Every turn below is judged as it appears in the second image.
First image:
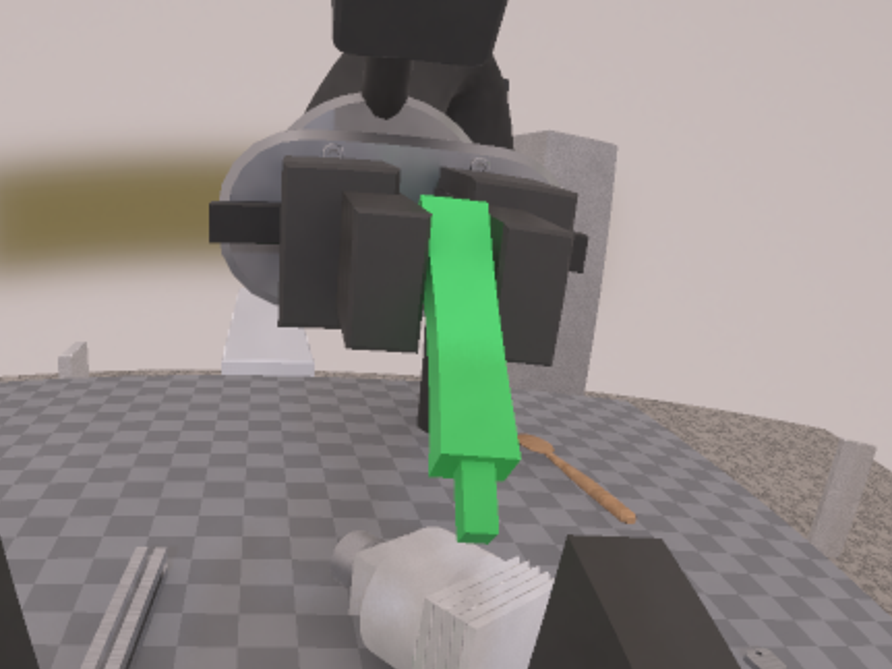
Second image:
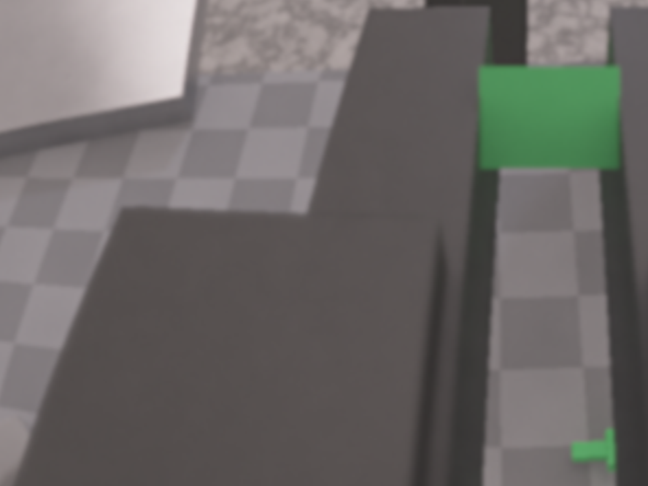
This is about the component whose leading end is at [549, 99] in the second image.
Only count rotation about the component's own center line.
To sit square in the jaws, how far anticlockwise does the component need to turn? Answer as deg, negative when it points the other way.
0.0
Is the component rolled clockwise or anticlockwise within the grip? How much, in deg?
0.0 deg
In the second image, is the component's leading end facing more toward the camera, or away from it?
away
